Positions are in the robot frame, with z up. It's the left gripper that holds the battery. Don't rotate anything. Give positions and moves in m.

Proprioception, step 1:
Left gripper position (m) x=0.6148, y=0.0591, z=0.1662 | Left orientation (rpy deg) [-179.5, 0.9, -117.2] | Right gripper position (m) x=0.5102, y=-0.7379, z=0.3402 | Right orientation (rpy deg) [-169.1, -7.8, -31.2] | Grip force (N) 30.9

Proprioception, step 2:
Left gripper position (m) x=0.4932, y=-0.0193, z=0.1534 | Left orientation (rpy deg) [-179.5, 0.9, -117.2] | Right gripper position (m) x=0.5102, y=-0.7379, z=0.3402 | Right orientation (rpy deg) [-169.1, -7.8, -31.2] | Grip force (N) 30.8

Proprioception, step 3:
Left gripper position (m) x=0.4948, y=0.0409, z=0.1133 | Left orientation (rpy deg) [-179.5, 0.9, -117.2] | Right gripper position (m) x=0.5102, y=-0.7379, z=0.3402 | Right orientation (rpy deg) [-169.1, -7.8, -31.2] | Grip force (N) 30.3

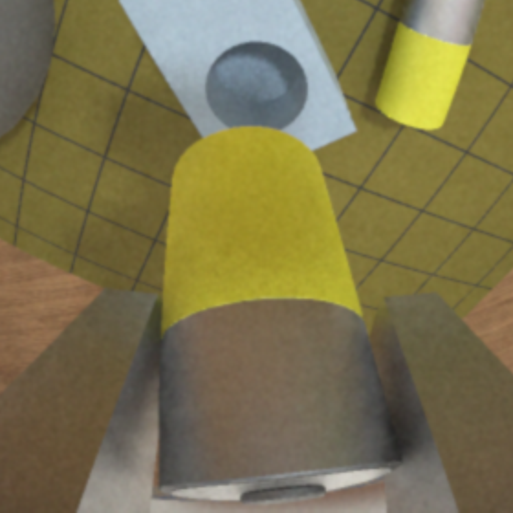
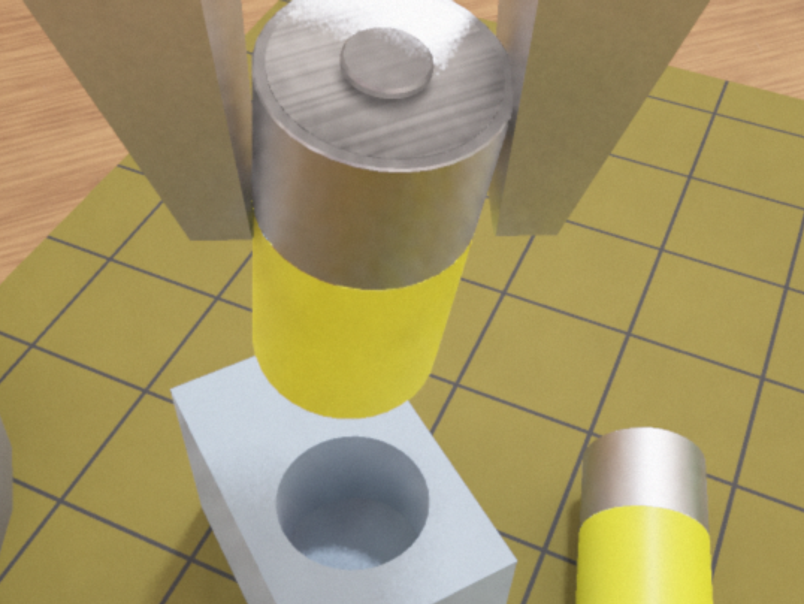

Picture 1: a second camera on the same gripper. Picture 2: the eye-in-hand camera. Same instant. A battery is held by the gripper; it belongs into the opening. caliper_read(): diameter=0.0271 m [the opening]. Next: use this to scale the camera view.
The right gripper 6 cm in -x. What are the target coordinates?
x=0.4502, y=-0.7379, z=0.3402
